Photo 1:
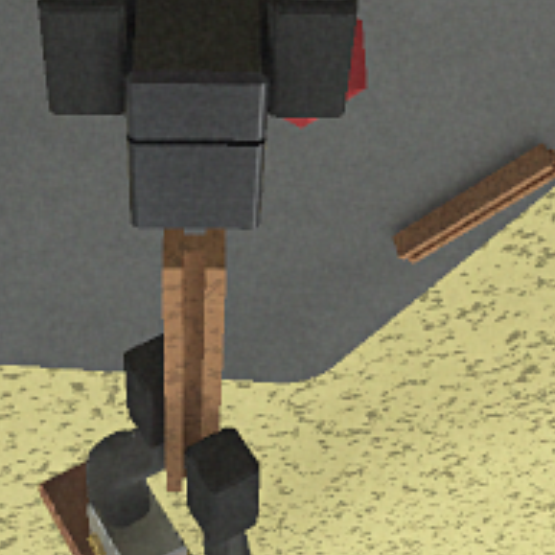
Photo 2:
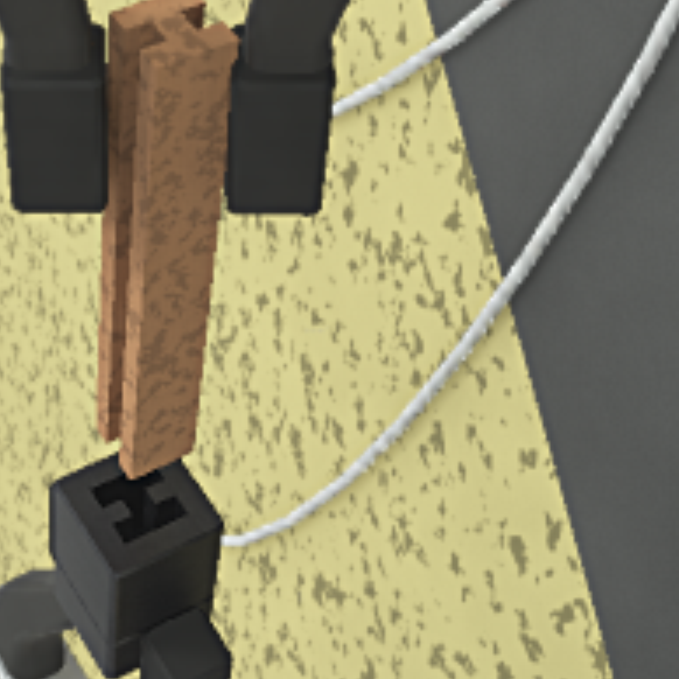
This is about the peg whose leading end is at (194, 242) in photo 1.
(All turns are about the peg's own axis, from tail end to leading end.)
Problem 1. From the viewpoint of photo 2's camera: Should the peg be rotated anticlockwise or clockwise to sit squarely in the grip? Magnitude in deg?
31 deg clockwise
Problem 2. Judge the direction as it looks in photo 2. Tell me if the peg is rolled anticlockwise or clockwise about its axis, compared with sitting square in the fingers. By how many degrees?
31 deg anticlockwise
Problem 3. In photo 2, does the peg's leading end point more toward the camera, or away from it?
Away
